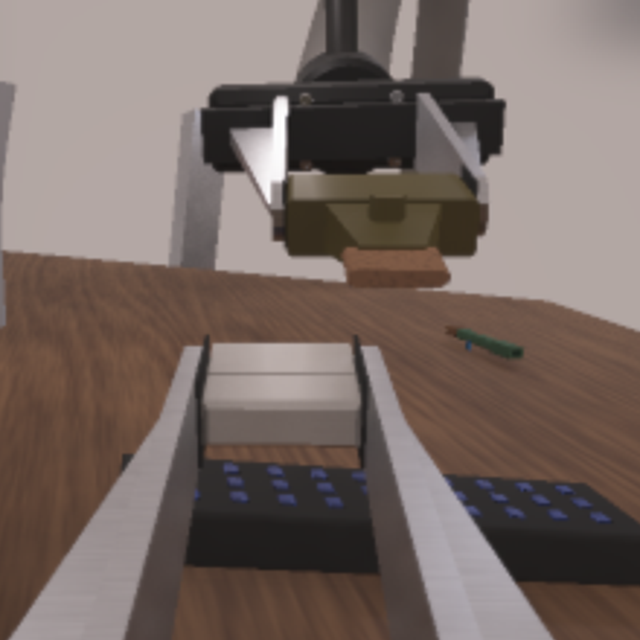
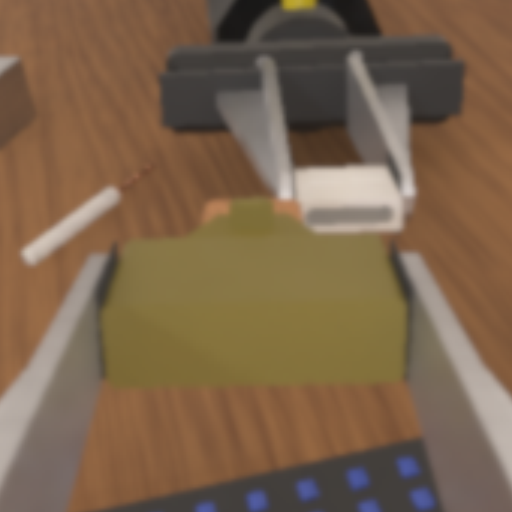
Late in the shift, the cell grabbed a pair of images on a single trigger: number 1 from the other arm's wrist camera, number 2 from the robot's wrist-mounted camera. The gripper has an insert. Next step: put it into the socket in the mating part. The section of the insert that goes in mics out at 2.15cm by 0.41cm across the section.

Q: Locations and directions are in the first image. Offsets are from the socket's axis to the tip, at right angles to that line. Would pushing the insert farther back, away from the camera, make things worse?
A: No
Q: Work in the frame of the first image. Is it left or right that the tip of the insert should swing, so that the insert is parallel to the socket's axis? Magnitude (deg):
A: right, 1.1°
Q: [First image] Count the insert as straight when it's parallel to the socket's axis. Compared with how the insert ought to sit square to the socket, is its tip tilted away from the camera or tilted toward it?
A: Away from the camera
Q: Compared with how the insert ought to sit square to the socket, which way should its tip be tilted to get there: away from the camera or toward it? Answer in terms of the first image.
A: Toward it
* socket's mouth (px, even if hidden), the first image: [281, 364]
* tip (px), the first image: [398, 278]
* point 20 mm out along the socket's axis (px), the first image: [281, 328]
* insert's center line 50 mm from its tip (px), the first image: [378, 216]
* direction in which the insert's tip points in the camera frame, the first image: [-0.03, 0.42, -0.91]
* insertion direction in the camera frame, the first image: [-0.02, 0.39, -0.92]
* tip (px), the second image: [252, 207]
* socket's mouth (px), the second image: [349, 215]
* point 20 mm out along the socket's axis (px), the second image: [359, 246]
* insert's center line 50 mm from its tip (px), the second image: [253, 298]
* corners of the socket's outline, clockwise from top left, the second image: [305, 208], [394, 205], [393, 223], [305, 226]
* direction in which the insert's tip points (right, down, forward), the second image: [0.04, -0.38, 0.93]
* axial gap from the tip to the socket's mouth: 21 mm
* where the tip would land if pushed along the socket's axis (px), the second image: [251, 178]
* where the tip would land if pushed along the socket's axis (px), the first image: [412, 311]
